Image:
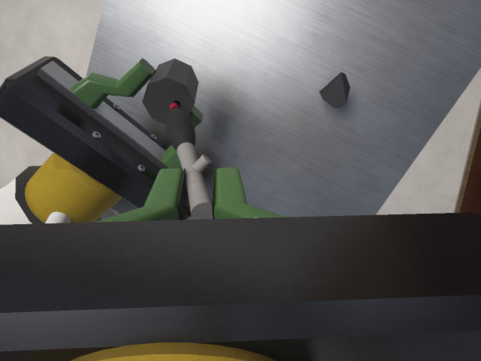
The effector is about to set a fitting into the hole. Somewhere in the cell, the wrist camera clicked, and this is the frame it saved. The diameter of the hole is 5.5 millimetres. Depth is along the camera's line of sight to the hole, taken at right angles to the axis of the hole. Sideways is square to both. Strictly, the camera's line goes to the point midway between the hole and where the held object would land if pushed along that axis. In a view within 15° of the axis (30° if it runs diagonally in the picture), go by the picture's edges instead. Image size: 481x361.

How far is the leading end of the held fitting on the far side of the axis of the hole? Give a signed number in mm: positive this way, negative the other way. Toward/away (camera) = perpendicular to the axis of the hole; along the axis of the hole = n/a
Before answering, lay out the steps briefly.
Leading end at x=174, y=106, hole at x=176, y=105
Gap along the axis ≈ 3.4 mm
Pushed straight in, it lands at x=174, y=104
Its miss has a component of 0.1 px closer to the camera
Scale that way ≈ 1.55 px/mm
Offset = 0.1 / 1.55 = 0.1 mm
Answer: -0.1
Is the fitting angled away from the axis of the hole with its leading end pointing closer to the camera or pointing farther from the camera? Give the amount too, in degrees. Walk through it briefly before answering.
Leading end at x=174, y=106
50 mm back along its center line: x=185, y=147
If it were straight, that would be at x=159, y=150
The difference has a component of 9.6 px closer to the camera
At about 1.86 px/mm, that's 9.6 / 1.86 = 5.2 mm
Its back end leans asin(5.2 / 50) = 6° that way, so its leading end points farther from the camera
Answer: Farther, 6°
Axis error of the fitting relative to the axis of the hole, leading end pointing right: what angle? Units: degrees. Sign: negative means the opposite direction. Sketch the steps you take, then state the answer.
Leading end at x=174, y=106
50 mm back along its center line: x=185, y=147
If it were straight, that would be at x=159, y=150
The difference has a component of 23.0 px right
At about 2.24 px/mm, that's 23.0 / 2.24 = 10.3 mm
Its back end leans asin(10.3 / 50) = 12° that way, so its leading end points left
Answer: -12
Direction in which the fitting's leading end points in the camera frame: [-0.27, -0.56, 0.78]
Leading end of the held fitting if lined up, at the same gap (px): x=175, y=107
